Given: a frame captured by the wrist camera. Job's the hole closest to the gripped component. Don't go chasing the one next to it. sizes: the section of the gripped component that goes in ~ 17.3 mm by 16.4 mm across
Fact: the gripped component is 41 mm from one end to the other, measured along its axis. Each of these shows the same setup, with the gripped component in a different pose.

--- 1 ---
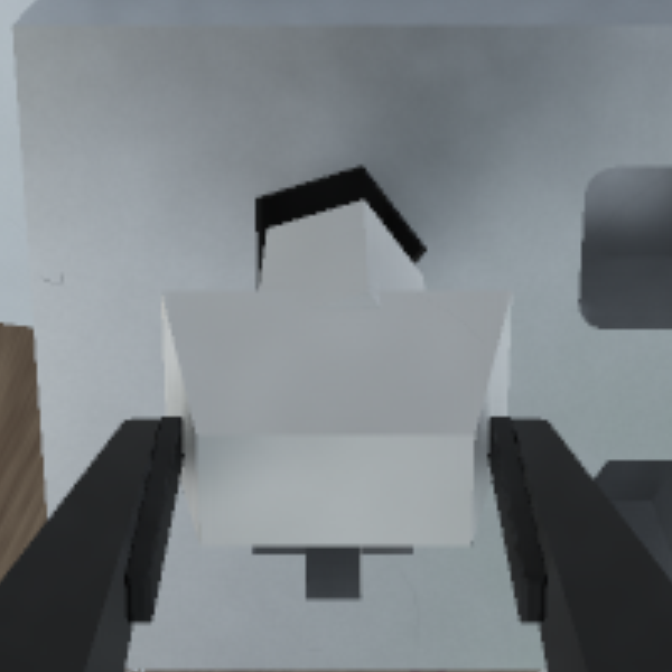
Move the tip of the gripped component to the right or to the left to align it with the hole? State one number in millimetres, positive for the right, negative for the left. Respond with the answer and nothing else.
-0.5

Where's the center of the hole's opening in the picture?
[333, 249]

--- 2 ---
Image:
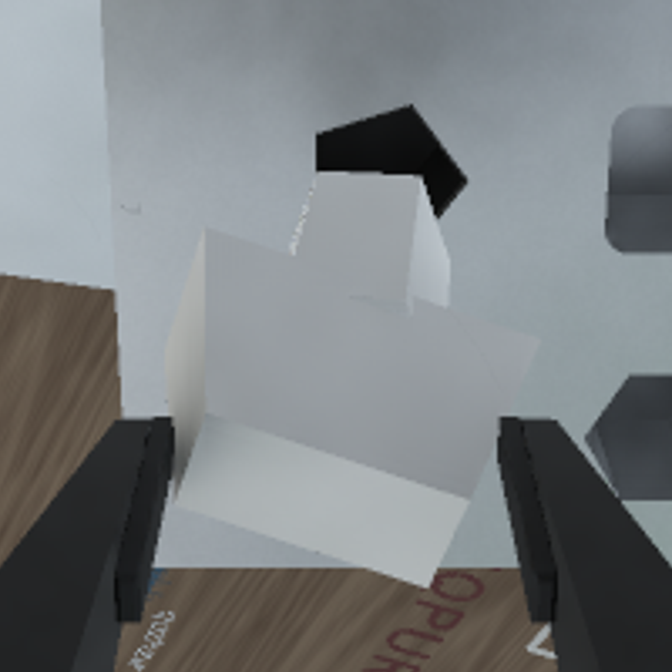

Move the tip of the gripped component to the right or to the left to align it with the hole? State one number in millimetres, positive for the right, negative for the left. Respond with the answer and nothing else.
2.1

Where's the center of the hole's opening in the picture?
[384, 181]

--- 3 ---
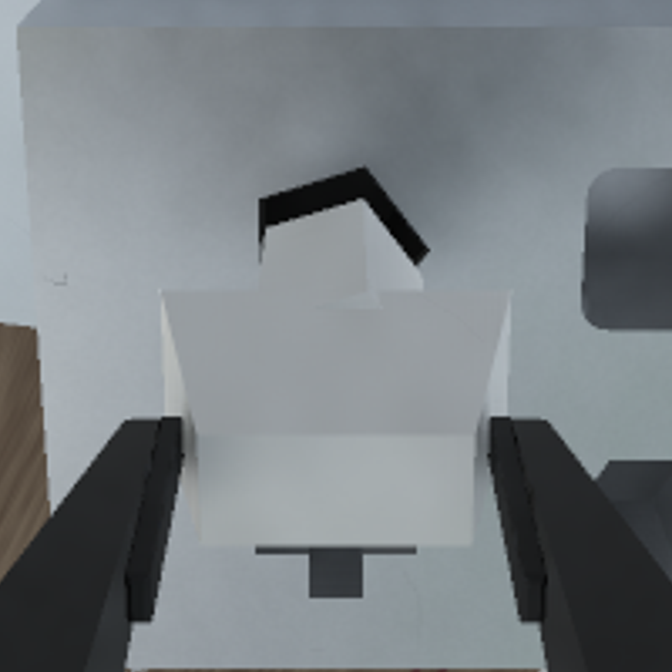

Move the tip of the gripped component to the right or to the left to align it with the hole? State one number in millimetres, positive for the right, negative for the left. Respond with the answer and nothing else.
0.0

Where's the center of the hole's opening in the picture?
[335, 250]

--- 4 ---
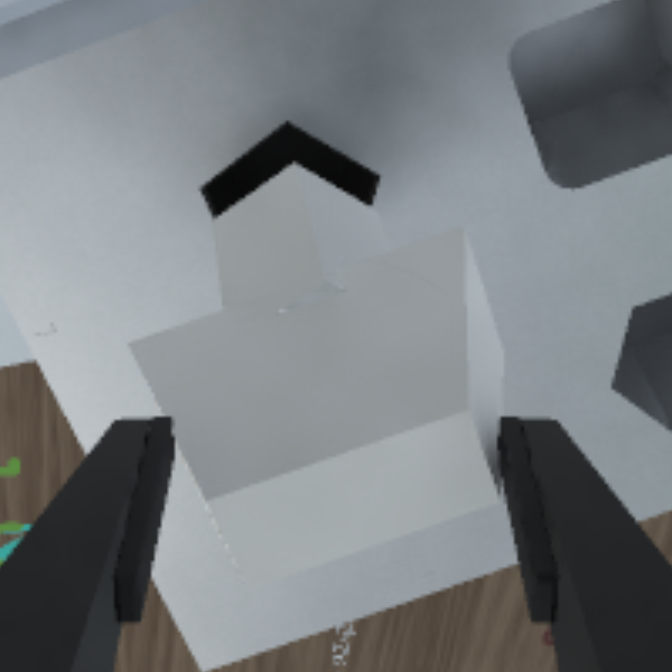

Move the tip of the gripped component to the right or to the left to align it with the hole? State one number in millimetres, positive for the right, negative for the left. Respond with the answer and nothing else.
0.0

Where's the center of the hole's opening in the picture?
[292, 208]
